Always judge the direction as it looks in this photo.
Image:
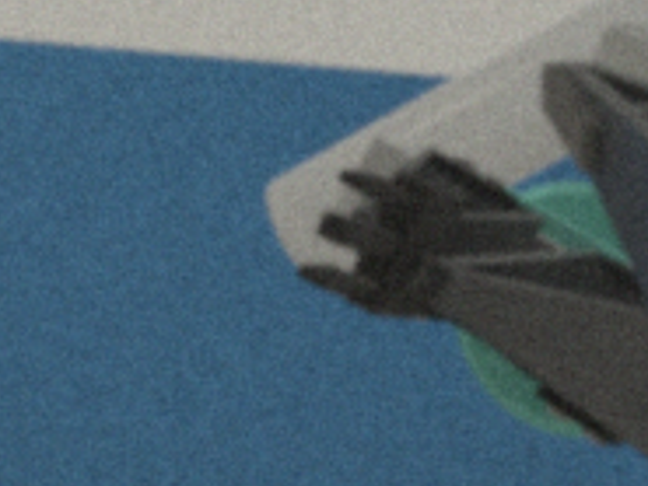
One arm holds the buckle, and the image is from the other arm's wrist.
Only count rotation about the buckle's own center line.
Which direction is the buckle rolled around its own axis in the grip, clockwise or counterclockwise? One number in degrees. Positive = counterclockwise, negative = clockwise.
7
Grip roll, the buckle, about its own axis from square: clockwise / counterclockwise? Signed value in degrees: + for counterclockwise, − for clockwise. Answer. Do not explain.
7
